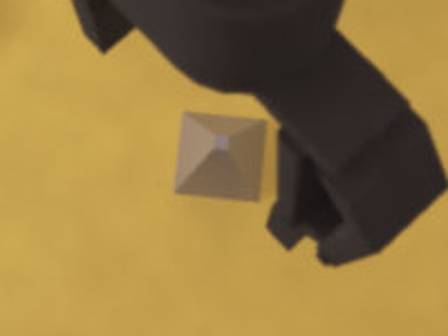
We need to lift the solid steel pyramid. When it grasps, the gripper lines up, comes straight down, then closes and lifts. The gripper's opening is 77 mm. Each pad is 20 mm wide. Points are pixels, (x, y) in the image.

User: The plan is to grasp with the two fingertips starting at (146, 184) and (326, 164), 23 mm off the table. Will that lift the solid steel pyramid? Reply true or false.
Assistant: false
